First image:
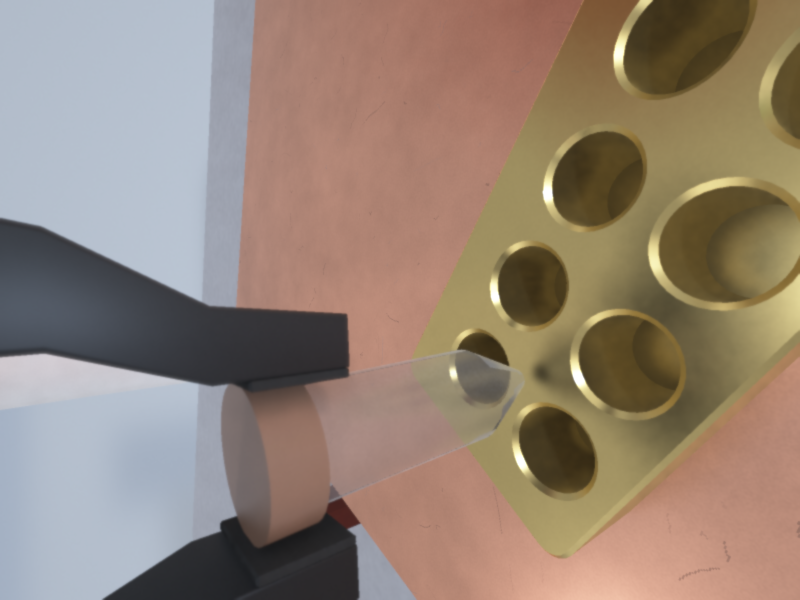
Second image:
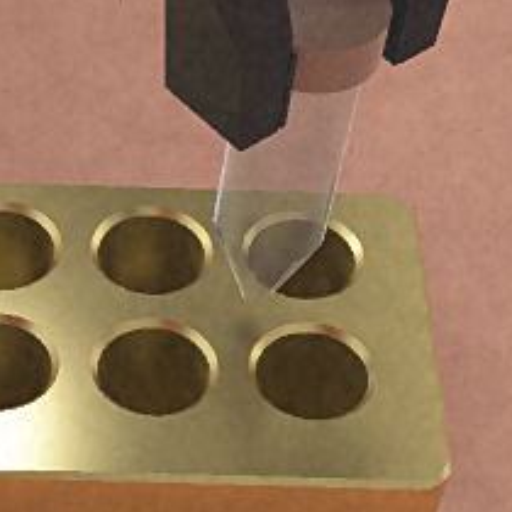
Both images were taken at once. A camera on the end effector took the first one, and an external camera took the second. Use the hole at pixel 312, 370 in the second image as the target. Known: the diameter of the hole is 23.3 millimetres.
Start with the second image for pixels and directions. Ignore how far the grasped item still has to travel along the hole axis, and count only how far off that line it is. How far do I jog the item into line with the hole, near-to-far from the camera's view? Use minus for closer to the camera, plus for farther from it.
-12.9 mm

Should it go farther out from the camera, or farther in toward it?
Farther in toward the camera, 12.9 mm.

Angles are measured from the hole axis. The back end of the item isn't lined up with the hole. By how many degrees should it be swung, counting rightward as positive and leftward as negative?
-1.8°

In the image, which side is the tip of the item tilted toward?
Left

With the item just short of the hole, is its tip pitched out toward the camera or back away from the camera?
Out toward the camera

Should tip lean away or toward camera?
away

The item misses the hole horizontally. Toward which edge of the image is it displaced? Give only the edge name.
left
